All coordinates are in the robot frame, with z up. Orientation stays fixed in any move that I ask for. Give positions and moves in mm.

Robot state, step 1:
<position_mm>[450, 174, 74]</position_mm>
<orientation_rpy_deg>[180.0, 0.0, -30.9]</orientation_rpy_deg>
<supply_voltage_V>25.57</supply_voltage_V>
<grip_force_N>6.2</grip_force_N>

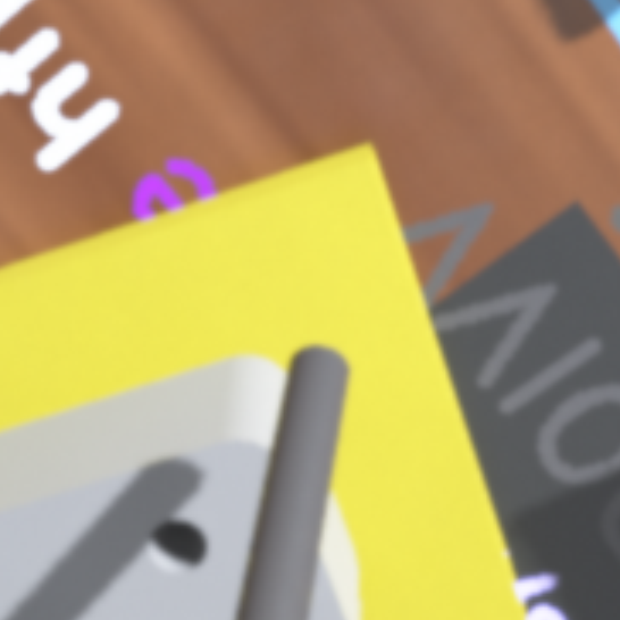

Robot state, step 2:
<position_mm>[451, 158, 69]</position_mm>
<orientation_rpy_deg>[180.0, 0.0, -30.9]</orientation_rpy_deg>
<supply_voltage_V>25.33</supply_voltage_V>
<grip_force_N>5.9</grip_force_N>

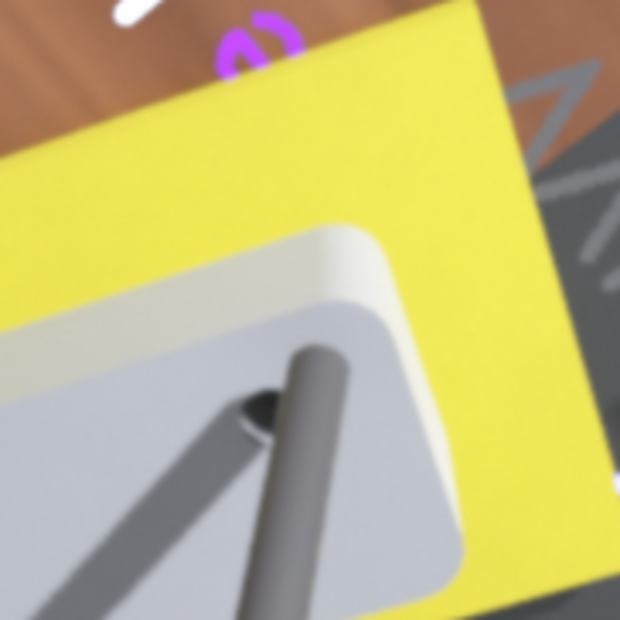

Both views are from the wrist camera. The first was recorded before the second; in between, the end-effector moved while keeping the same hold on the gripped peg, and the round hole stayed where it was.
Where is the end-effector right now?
[451, 158, 69]

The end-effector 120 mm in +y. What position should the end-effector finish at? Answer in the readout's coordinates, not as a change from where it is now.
[451, 278, 69]
